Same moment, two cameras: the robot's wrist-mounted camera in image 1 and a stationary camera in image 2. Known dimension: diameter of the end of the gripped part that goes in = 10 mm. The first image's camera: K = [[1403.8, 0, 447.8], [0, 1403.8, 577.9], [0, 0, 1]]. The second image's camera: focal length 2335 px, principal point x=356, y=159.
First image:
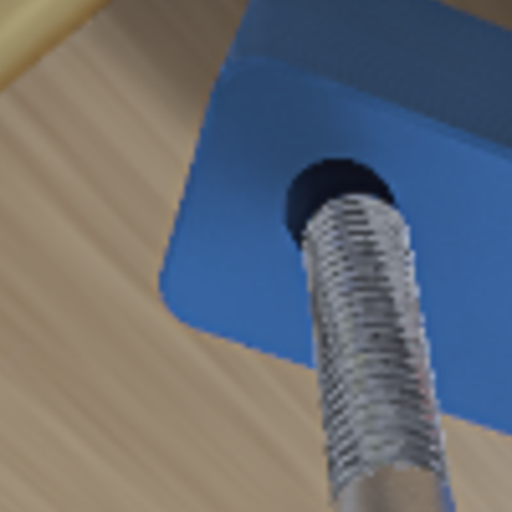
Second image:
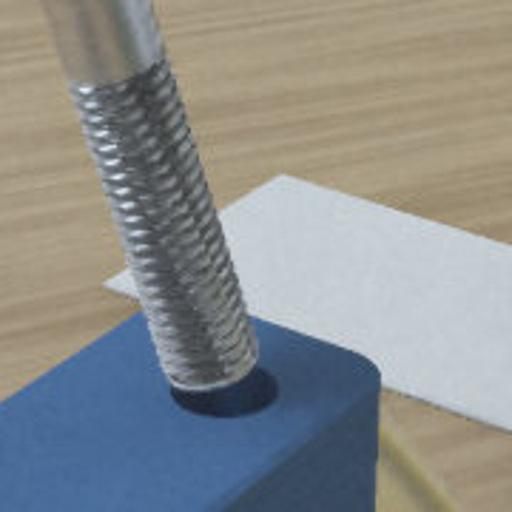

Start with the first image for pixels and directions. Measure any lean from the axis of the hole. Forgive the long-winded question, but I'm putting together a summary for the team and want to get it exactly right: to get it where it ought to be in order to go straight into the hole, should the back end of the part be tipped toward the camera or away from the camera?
Toward
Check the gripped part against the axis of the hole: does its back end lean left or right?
right
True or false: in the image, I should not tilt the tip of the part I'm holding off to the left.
True
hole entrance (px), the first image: x=340, y=213
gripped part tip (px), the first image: x=355, y=236
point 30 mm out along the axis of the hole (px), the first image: x=318, y=358
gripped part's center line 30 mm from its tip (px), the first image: x=386, y=461
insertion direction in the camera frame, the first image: [0.00, -0.59, 0.80]
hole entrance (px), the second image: x=224, y=389
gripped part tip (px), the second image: x=213, y=364
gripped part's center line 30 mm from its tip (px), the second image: x=129, y=106
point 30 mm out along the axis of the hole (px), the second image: x=226, y=117
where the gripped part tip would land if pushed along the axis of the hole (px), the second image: x=213, y=396
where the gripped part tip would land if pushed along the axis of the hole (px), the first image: x=357, y=221
